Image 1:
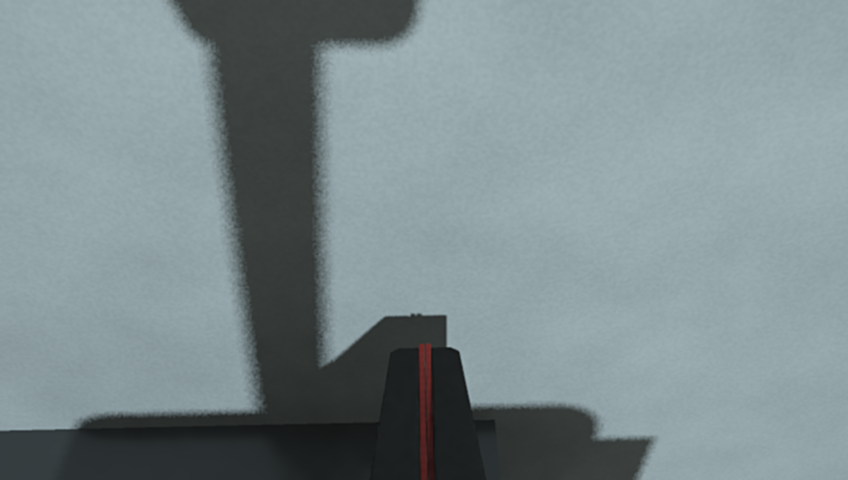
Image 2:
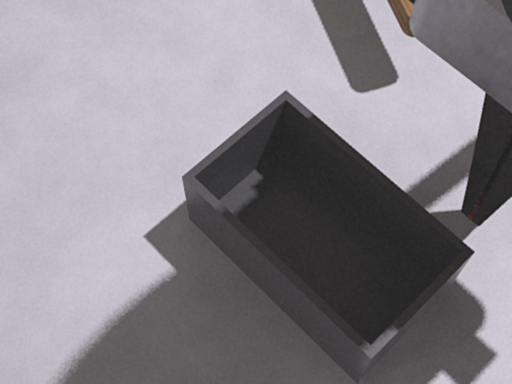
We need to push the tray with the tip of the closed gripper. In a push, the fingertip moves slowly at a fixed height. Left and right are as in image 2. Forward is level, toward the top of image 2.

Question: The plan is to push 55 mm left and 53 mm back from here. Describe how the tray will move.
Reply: It slides, and turns clockwise by about 35° (seen from above).
